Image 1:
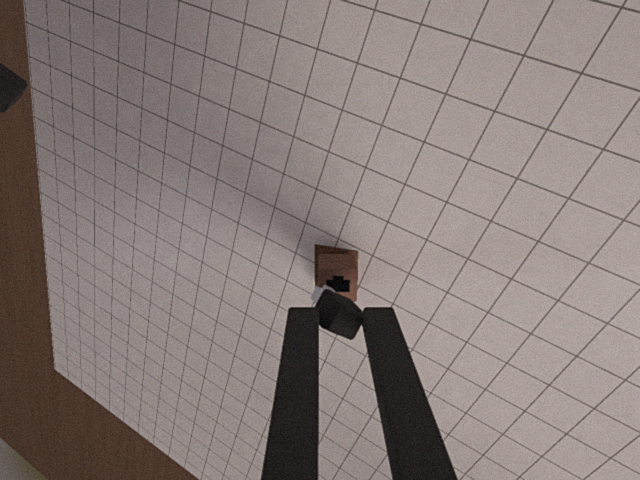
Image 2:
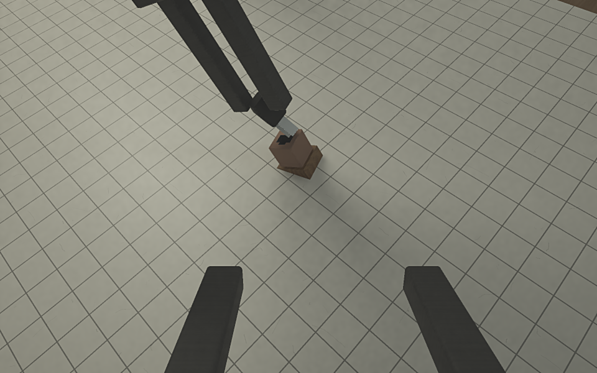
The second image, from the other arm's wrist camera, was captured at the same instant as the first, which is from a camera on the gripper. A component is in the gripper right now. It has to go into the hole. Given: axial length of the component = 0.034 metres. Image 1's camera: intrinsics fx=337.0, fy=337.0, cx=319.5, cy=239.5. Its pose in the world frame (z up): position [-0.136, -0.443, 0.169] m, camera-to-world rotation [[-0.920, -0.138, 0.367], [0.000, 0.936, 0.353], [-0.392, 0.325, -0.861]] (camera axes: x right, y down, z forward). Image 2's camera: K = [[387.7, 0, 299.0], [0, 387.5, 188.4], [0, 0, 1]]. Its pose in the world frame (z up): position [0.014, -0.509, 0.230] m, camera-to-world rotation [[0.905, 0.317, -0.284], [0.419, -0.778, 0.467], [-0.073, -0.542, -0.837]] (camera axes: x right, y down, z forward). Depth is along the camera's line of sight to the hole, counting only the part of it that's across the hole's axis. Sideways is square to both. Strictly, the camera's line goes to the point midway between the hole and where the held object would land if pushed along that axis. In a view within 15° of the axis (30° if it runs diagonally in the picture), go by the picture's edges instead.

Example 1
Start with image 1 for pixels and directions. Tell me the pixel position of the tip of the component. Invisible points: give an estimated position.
(322, 295)

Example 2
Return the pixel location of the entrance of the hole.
(338, 285)

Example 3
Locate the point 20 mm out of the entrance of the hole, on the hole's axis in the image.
(340, 306)

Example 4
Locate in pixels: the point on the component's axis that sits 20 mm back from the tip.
(335, 311)

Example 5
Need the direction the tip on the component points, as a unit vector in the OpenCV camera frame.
[-0.28, -0.20, 0.94]

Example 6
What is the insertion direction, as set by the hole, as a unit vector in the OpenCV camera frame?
[0.00, -0.35, 0.94]

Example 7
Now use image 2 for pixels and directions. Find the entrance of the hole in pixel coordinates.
(285, 138)

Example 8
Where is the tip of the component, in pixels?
(292, 130)

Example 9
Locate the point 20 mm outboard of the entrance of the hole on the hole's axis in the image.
(271, 117)

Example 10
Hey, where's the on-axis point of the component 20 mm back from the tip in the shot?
(271, 112)

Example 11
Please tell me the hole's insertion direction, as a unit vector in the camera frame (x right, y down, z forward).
[0.42, 0.62, 0.66]

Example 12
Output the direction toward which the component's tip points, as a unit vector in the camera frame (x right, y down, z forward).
[0.69, 0.50, 0.52]

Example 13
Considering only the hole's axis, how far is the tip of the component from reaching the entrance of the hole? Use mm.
5.1 mm

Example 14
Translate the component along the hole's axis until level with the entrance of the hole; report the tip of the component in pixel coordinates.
(295, 135)

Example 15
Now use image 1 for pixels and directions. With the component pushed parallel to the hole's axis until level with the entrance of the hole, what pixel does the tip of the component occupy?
(322, 290)

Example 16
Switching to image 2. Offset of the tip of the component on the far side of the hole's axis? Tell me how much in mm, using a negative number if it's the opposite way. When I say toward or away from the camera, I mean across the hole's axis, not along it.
-4.0

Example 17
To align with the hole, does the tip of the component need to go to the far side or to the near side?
far side

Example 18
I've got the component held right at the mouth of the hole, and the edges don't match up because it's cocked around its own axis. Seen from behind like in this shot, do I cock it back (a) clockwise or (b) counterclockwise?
b

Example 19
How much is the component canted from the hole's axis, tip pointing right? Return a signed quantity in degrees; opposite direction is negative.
17

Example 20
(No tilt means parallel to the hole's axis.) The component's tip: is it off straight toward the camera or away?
Toward, by 7°.

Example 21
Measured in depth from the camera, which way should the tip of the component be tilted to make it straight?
Away from the camera

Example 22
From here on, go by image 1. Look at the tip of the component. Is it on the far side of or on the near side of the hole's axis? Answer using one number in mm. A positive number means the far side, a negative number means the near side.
2.3

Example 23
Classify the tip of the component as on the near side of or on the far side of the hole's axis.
far side

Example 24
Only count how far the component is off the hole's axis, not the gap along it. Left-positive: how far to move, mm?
-8.1 mm

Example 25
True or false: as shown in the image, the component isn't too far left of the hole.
False
